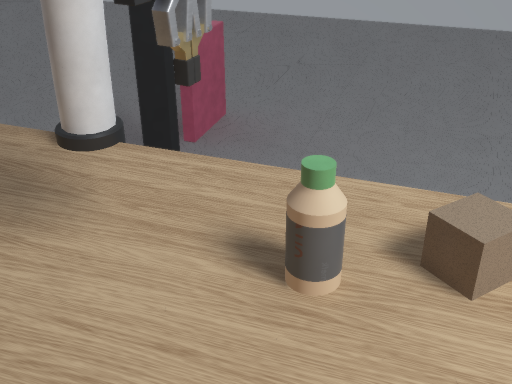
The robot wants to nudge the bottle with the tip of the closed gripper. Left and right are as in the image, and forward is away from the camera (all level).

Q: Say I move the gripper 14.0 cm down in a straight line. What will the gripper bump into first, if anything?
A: Nothing
